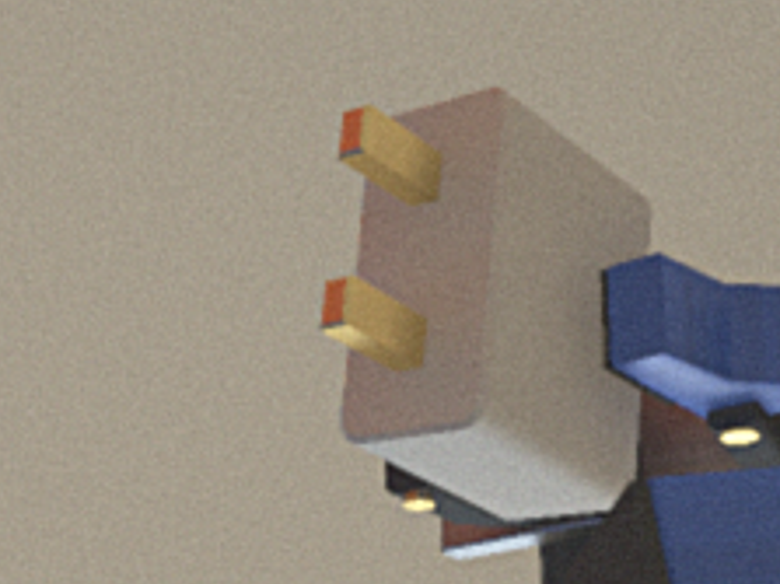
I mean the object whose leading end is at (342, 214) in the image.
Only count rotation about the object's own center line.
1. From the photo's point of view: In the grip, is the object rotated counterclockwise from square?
no
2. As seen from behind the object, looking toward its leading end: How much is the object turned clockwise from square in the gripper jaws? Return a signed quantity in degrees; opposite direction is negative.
-5
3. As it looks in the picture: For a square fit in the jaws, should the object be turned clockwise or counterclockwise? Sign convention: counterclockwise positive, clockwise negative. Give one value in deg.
5
